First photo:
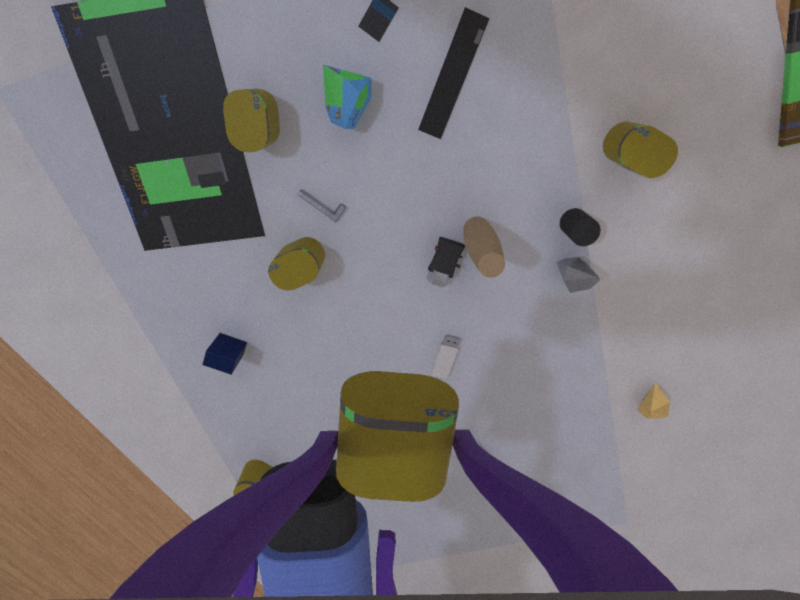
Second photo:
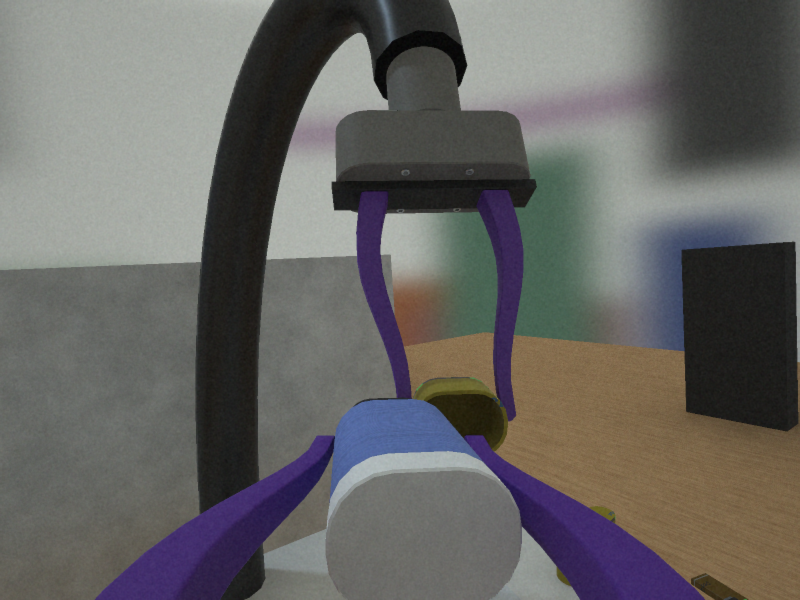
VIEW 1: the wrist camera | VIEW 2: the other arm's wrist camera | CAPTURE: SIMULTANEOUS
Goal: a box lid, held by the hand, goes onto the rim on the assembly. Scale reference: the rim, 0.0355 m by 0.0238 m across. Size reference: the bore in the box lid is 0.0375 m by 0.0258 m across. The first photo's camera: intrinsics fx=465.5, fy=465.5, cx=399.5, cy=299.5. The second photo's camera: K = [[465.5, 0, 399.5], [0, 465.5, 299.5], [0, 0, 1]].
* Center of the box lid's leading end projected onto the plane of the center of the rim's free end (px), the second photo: (462, 425)
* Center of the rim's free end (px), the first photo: (305, 482)
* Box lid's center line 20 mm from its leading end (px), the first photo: (396, 426)
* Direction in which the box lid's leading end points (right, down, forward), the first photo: [-0.10, 0.92, 0.37]
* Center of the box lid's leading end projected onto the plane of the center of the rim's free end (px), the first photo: (391, 476)
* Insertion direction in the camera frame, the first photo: [0.03, 0.92, 0.38]
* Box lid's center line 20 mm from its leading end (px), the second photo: (455, 412)
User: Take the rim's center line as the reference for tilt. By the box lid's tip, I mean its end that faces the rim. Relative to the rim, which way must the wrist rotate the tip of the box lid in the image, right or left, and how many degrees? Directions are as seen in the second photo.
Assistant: Right, 7 degrees
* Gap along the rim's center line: 0.27 cm
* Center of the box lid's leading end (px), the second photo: (460, 424)
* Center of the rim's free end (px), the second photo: (387, 426)
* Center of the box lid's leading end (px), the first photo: (391, 470)
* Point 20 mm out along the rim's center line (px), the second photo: (383, 414)
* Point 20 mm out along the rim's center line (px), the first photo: (300, 438)
